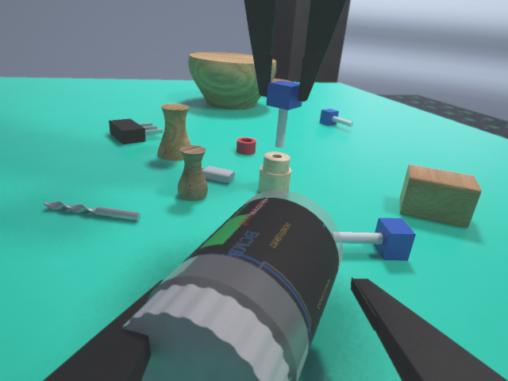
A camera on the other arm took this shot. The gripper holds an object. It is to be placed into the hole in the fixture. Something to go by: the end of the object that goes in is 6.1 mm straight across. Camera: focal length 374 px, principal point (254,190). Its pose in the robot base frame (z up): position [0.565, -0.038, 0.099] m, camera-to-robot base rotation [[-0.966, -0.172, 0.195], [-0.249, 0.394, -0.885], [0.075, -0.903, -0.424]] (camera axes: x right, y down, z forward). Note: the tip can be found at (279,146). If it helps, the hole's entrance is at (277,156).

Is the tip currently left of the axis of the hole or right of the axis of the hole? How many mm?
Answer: Right, 0.9 mm
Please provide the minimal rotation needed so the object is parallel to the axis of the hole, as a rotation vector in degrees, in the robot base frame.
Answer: [0, 0, 0]
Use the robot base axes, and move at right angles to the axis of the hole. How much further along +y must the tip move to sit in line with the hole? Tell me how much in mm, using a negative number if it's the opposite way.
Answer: -4.9
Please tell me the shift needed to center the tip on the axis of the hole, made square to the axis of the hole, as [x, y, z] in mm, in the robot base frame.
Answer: [1.7, -4.9, 0.0]
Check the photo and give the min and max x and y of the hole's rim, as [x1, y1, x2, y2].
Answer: [272, 154, 282, 158]
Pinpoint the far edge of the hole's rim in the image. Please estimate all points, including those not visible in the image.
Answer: (277,154)
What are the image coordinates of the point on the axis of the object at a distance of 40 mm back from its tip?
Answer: (286,87)
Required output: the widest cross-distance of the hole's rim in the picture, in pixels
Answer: 10 px
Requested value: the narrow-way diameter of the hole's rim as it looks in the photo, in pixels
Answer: 3 px
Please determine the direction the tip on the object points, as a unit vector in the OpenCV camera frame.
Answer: [-0.08, 0.90, 0.42]
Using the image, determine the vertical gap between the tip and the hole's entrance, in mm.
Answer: 9.1 mm
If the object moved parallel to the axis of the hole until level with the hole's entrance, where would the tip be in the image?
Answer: (278,158)
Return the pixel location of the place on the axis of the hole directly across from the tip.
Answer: (278,144)
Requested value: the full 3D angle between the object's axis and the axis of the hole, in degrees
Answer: 0°
